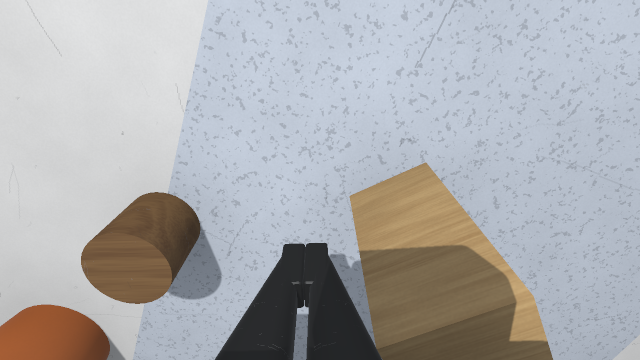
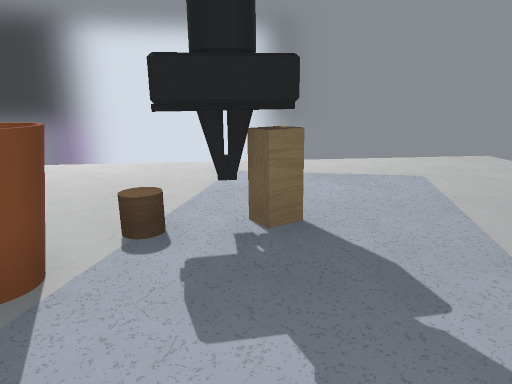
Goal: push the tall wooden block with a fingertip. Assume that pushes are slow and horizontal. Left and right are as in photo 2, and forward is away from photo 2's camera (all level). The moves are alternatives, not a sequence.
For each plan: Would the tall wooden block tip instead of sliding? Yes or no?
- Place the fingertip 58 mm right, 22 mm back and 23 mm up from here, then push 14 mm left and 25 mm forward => Yes
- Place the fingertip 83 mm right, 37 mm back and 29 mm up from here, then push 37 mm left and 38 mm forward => Yes
